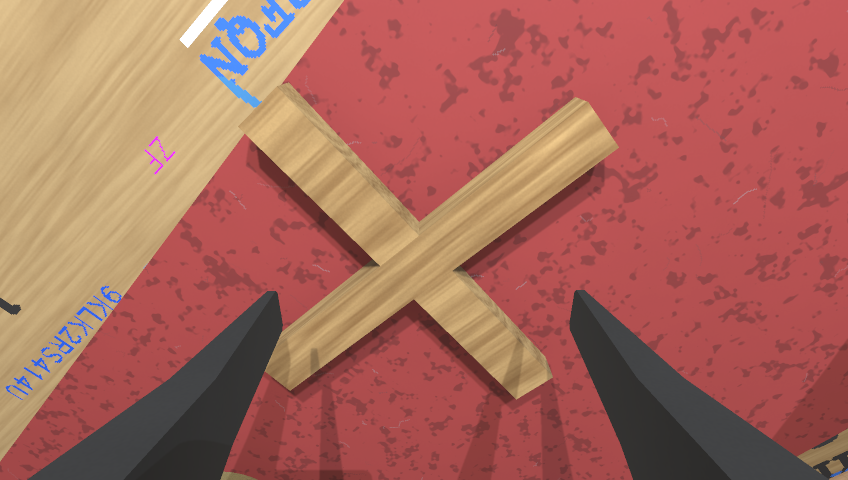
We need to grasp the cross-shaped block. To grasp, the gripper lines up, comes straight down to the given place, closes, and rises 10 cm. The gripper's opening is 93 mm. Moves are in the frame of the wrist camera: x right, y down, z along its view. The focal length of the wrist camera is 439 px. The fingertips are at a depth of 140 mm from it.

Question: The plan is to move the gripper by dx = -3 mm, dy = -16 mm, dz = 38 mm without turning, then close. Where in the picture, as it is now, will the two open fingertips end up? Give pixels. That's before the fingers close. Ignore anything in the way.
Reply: (304, 255) and (534, 254)

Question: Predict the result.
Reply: It's held firmly, and lifts cleanly.

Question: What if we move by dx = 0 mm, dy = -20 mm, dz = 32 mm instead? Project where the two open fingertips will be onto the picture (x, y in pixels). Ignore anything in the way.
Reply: (307, 244) and (544, 243)

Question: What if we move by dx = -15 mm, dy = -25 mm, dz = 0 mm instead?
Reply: (234, 231) and (525, 230)
